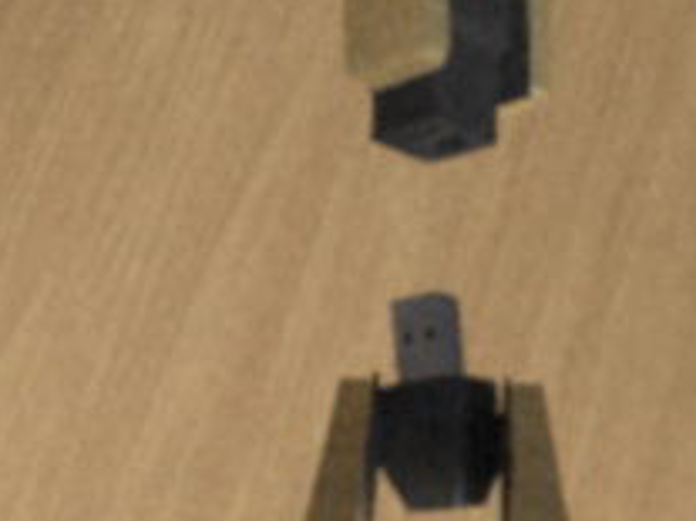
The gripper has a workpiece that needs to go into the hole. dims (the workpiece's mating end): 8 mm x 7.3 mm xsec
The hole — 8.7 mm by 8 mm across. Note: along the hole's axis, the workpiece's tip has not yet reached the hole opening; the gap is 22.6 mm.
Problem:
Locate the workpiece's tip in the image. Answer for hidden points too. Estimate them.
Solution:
(428, 298)
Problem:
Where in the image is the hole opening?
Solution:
(433, 142)
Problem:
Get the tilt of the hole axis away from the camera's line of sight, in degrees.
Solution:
69.3 deg
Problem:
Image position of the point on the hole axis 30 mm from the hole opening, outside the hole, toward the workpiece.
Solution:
(426, 350)
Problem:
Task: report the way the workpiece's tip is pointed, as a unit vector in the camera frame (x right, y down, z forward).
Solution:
[-0.09, -0.99, 0.12]
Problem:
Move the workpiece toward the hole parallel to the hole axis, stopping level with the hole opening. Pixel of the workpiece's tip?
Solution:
(433, 142)
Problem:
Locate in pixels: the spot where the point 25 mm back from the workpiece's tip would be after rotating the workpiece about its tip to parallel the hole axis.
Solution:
(422, 478)
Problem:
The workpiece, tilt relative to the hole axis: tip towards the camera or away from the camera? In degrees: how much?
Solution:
Towards, 0.4 deg
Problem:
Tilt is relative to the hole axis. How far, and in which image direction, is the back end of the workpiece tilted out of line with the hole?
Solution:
6.9° to the right
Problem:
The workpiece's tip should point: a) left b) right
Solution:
b
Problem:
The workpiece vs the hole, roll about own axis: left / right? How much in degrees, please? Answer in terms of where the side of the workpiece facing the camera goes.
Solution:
Hard to tell from this view: somewhere between 4.0 deg right and 32.0 deg right. A closer look or another angle would help.
